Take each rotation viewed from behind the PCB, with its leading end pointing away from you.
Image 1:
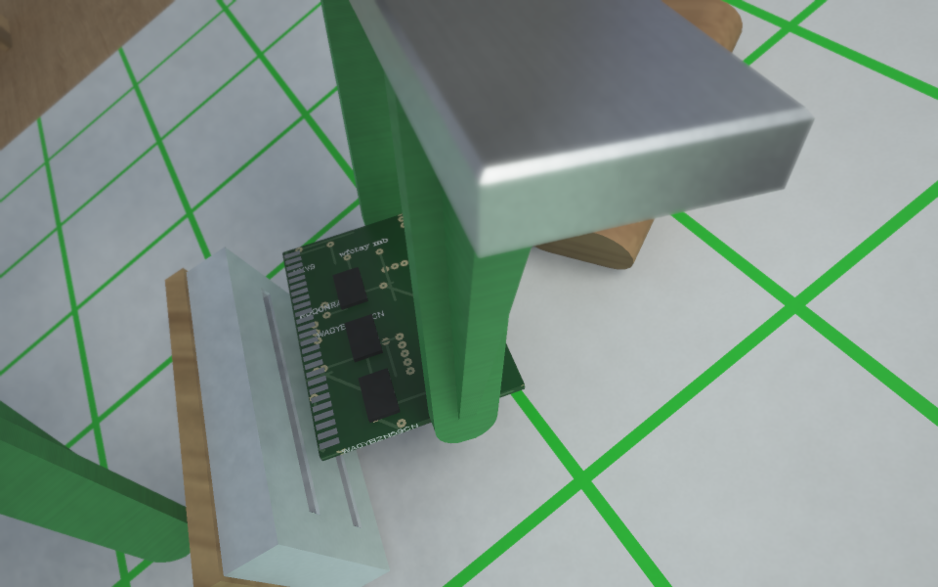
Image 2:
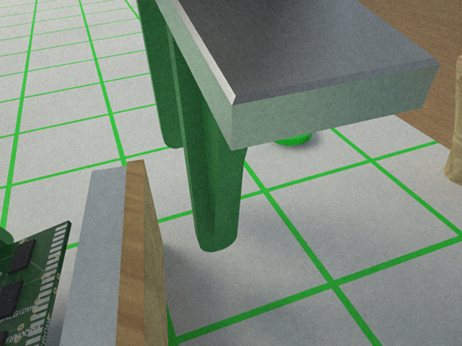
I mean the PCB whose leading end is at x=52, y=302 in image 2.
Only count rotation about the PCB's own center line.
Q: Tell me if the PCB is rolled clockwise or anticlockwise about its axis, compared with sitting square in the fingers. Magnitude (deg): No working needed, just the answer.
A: 2° anticlockwise
